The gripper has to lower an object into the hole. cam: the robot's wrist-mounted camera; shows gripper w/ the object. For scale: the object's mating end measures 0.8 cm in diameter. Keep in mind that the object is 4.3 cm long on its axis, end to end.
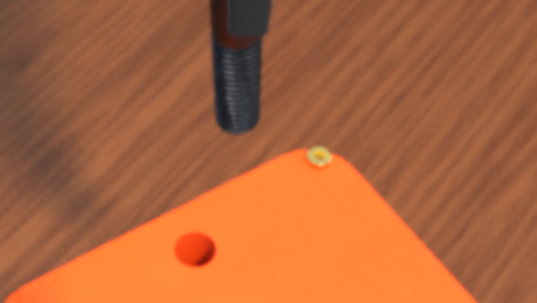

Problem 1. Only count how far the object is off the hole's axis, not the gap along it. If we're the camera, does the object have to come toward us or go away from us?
away from us

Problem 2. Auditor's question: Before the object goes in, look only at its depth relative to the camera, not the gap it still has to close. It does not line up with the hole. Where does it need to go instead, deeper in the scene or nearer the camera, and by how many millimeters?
Deeper in the scene, 1.2 mm

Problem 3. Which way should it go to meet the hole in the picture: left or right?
Left

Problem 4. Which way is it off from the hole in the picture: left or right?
Right

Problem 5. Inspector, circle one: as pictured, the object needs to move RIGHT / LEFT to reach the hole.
Left

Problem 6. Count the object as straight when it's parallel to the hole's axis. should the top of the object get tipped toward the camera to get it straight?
no

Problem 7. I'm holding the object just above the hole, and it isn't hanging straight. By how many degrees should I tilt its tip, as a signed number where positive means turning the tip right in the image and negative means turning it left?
-3.1°

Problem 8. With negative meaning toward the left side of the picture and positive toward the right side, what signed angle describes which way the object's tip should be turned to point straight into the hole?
-3.1°
